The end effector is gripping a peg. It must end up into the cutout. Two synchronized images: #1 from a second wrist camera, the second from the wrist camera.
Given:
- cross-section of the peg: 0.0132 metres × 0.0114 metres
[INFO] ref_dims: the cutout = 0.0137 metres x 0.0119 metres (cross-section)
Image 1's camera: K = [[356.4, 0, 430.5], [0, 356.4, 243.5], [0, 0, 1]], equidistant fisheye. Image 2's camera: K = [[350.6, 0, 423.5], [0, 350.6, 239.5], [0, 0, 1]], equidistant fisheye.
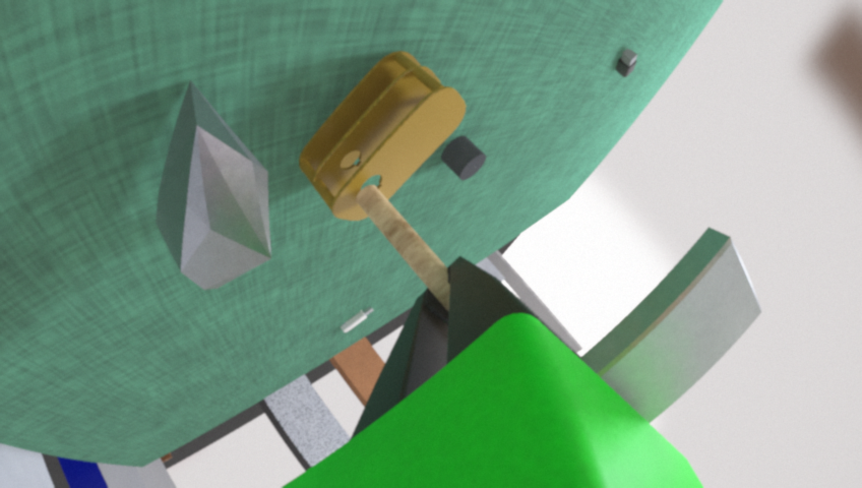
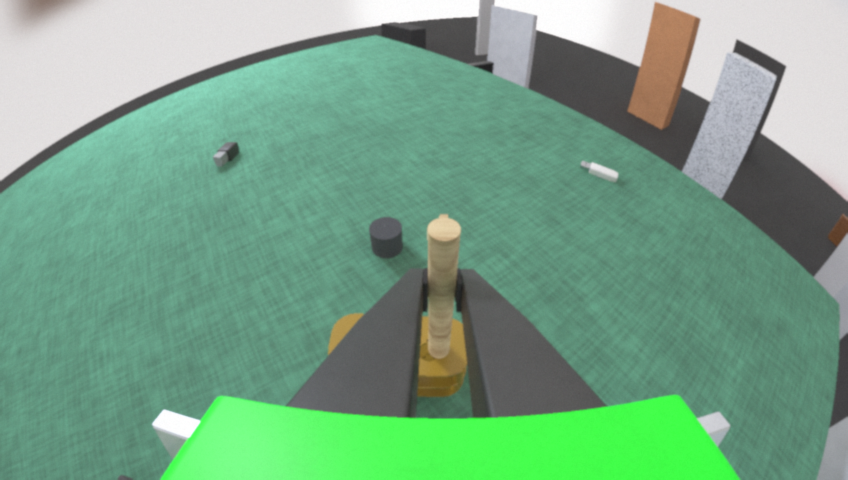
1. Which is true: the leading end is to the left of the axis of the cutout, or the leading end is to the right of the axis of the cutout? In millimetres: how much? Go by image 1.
left, 4.7 mm
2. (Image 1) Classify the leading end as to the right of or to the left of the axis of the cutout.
left
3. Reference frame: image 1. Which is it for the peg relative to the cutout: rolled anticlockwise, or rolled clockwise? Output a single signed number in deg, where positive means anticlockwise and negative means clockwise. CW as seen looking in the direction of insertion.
0.4
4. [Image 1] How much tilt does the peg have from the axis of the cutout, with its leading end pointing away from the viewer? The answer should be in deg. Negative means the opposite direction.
1.5
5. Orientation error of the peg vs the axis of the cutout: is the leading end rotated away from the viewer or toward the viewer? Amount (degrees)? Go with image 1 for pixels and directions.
away, 1.5 deg
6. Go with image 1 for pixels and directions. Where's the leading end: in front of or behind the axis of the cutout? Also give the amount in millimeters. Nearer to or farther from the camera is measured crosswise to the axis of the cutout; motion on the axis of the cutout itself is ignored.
behind, 3.1 mm
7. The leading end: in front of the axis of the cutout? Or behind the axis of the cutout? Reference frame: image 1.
behind
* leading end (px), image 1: (366, 194)
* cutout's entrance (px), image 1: (371, 184)
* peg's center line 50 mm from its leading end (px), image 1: (435, 274)
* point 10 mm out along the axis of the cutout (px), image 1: (384, 199)
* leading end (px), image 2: (438, 349)
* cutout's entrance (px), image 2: (429, 351)
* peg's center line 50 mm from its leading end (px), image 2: (441, 298)
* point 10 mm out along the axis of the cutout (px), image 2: (429, 343)
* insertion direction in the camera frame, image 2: [-0.01, 0.71, 0.71]
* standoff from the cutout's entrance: 0.3 mm
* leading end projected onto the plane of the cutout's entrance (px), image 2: (438, 349)
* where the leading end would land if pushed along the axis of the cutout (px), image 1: (365, 193)
